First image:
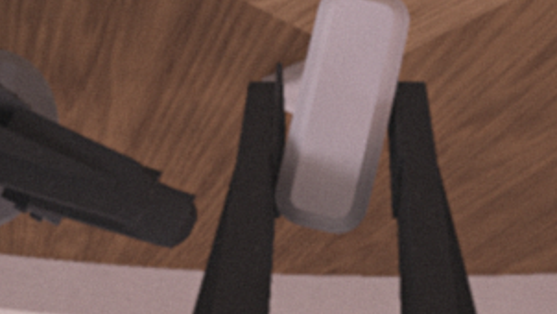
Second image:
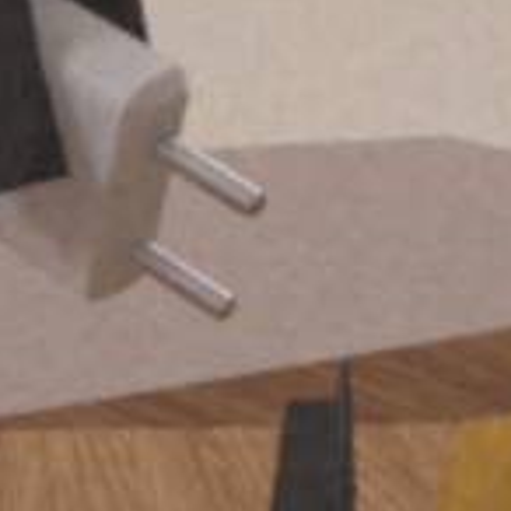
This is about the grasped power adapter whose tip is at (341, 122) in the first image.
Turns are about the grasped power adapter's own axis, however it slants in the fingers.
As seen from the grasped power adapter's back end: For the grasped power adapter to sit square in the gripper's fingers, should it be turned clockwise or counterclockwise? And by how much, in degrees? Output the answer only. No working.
12.9° counterclockwise

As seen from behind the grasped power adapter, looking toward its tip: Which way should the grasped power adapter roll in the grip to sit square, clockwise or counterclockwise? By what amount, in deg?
12.9° counterclockwise

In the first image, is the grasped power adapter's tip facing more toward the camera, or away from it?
Away

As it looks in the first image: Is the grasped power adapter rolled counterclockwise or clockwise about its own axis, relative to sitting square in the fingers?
Clockwise

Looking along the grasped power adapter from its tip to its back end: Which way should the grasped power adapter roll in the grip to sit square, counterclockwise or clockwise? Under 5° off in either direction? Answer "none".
Clockwise
